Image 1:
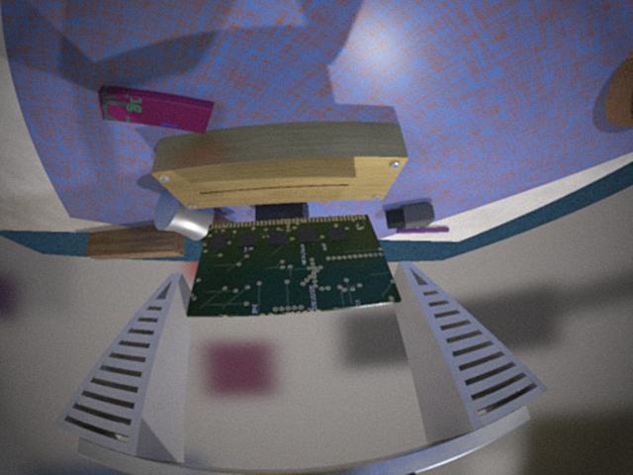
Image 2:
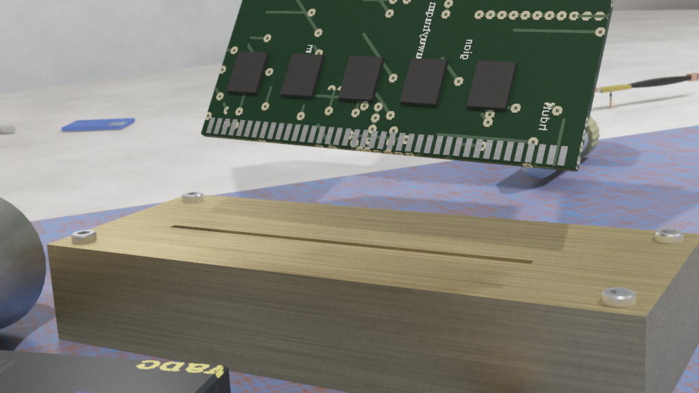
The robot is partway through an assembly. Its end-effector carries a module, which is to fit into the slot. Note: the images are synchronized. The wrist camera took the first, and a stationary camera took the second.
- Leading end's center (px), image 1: (288, 219)
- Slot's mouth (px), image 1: (271, 187)
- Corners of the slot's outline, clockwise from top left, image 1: (201, 192), (345, 184), (345, 185), (203, 194)
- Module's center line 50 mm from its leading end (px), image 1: (292, 302)
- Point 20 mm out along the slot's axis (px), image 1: (271, 223)
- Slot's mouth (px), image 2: (334, 242)
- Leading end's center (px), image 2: (369, 151)
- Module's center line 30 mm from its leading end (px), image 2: (406, 12)
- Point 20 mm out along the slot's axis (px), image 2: (328, 144)
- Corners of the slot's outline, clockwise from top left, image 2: (174, 227), (180, 225), (525, 259), (522, 262)
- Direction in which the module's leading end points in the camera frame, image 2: [-0.25, 0.94, -0.23]
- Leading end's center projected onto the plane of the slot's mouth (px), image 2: (374, 245)
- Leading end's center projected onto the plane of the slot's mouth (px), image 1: (287, 186)

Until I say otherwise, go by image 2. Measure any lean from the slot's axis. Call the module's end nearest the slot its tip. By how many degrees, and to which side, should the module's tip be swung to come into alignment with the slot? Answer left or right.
18 degrees, right

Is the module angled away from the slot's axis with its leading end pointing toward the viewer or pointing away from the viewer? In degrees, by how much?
Toward, 27°

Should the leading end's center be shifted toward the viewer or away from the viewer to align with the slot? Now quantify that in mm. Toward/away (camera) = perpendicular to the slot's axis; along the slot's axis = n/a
Away, 3.7 mm

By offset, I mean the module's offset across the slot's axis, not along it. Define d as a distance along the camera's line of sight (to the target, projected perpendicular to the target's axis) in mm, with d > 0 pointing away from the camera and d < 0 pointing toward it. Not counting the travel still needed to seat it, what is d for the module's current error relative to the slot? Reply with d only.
-3.7

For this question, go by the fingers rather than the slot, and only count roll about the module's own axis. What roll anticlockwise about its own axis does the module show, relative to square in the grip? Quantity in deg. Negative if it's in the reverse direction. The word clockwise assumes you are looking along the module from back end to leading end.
+1

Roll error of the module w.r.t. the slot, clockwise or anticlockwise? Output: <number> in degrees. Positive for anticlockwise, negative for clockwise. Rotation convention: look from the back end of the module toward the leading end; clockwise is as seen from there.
-2

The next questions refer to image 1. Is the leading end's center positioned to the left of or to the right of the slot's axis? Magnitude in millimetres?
Right, 8.6 mm

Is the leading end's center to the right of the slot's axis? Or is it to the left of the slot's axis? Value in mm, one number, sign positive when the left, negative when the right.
-8.6
